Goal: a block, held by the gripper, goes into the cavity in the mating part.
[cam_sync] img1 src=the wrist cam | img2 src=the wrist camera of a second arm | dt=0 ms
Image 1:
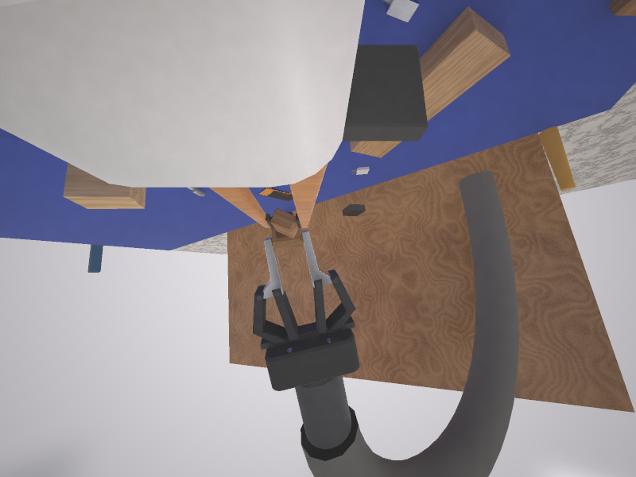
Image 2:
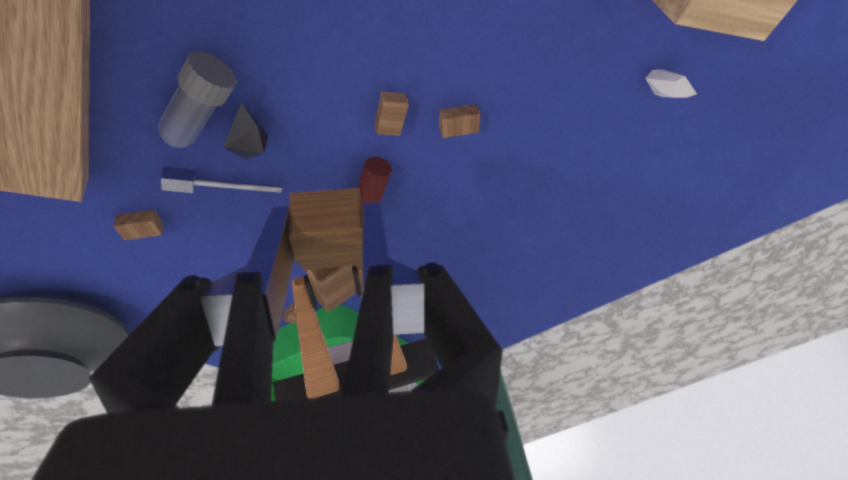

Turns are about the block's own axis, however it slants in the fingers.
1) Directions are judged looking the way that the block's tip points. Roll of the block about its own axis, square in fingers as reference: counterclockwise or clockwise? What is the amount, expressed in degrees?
Clockwise, 24°
